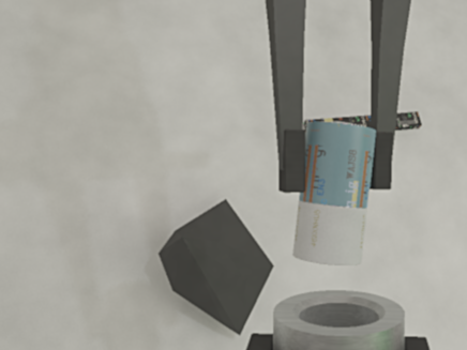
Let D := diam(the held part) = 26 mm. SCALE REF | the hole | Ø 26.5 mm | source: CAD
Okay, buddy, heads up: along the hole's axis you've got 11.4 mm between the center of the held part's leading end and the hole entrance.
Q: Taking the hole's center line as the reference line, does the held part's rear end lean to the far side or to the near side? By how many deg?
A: far side, 4.4 degrees
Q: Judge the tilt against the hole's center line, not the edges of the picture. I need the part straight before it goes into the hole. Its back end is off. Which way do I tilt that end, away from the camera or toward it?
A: Toward the camera.
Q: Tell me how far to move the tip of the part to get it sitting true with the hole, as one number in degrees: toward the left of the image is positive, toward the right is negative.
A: -5.3°
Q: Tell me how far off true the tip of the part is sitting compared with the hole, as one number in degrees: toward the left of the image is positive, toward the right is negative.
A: 5.3°
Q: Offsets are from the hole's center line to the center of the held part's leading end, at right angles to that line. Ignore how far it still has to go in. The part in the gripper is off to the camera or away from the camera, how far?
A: Away from the camera, 22.7 mm.
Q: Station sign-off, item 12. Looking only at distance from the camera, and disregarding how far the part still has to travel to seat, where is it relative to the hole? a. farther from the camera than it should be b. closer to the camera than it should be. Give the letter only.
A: a
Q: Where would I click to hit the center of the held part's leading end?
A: (326, 259)
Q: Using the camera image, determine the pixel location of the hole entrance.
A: (339, 309)
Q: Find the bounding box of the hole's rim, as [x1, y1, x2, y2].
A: [299, 297, 379, 324]
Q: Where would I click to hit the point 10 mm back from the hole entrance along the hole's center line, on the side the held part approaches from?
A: (339, 280)
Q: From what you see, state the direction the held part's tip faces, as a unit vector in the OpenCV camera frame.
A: [-0.11, 0.99, -0.01]
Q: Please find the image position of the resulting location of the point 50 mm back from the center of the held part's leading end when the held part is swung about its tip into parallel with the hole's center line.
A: (329, 125)
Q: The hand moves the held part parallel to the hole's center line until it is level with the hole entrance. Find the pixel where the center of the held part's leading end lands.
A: (326, 288)
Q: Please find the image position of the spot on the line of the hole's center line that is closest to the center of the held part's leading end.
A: (339, 275)
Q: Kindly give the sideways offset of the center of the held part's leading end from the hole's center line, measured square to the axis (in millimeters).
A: 23.2 mm
